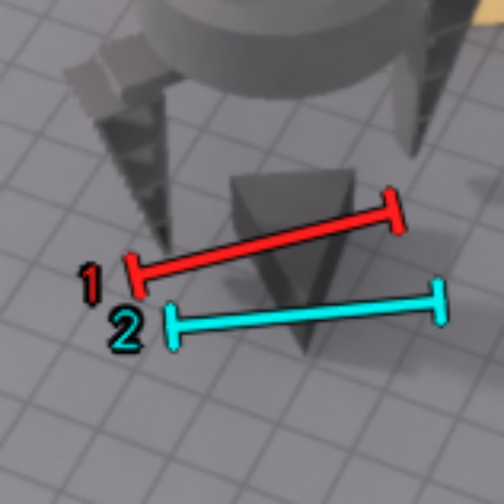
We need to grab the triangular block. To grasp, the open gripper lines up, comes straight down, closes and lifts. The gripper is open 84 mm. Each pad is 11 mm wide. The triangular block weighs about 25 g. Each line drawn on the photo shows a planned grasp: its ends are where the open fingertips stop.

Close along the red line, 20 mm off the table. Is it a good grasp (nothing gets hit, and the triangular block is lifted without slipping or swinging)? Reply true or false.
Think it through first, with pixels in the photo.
Open fingertips: (135, 276) and (394, 211)
Way in: clear.
The fingers overlap it by 6 mm from their tips.
Width at the pads: 26 mm
Once gripped, the pads press on it about 20° from head-on.
Weight: about 25 g
Center of mass: (296, 241), 3 mm horizontally from the middle of where it's gripped
The pads can hold that.
Answer: true
